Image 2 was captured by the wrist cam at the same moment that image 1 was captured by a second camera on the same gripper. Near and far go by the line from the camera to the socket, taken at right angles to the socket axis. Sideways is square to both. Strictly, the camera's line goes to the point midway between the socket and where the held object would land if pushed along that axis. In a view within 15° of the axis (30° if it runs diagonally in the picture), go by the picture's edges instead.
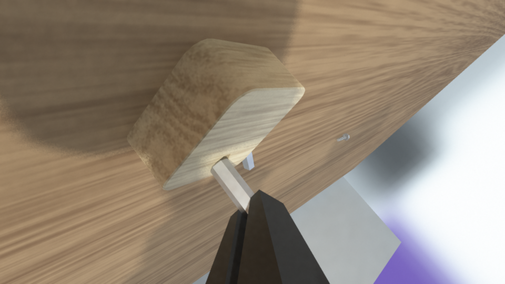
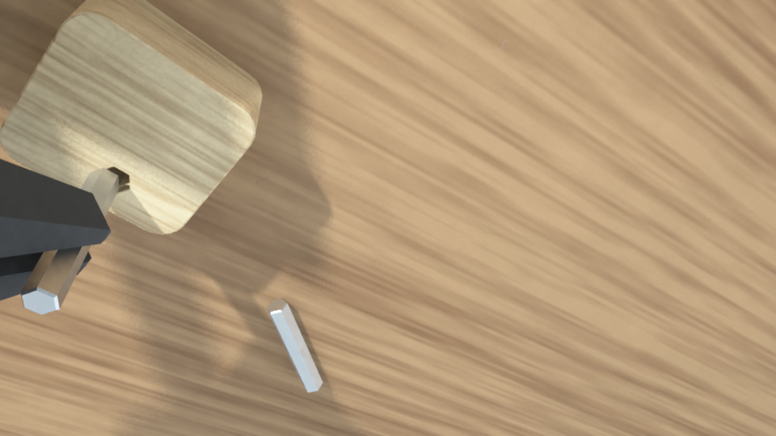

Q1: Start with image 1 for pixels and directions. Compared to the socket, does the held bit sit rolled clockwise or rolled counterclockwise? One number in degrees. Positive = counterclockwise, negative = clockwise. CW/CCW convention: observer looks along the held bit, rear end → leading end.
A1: 1

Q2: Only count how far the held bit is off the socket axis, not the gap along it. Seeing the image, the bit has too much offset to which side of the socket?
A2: The left

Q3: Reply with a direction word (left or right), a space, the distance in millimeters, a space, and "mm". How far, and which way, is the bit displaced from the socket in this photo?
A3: left 1.6 mm

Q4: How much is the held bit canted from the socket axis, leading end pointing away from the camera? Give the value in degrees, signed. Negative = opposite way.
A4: -1

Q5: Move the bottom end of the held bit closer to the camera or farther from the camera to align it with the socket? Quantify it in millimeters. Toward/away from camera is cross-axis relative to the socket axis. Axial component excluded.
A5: 1.0 mm farther

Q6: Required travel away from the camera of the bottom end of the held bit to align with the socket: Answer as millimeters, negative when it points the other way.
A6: 1.0

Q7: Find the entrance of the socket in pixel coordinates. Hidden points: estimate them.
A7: (222, 161)

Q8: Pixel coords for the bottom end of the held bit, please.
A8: (218, 164)

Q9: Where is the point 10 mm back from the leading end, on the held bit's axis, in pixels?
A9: (236, 188)

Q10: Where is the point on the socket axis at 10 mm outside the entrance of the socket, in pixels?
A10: (241, 185)

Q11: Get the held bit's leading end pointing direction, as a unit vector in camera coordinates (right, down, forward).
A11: [-0.61, -0.76, 0.24]

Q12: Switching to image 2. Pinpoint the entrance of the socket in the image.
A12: (114, 180)

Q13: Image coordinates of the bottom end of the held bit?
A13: (105, 179)

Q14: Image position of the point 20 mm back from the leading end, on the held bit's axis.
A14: (75, 234)

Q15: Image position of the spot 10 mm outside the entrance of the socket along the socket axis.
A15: (101, 205)

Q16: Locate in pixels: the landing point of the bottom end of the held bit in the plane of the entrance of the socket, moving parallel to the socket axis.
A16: (105, 178)

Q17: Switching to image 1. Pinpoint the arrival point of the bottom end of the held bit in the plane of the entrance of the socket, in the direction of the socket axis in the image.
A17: (217, 163)

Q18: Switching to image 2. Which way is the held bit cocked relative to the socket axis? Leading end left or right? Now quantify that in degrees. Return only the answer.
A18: 0°
